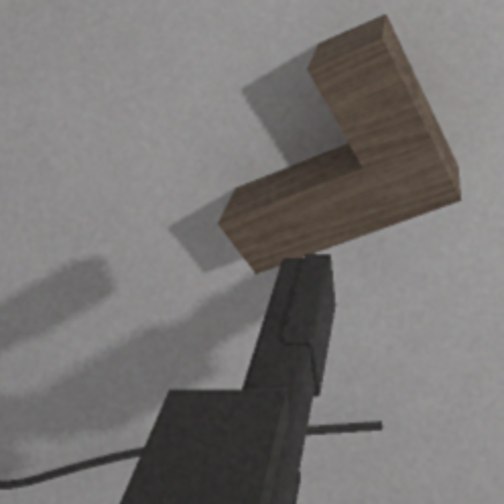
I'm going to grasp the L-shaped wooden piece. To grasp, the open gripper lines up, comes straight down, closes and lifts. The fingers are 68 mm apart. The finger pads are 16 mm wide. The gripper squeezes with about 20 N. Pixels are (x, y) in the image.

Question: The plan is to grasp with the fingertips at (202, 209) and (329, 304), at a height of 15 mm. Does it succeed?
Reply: Yes
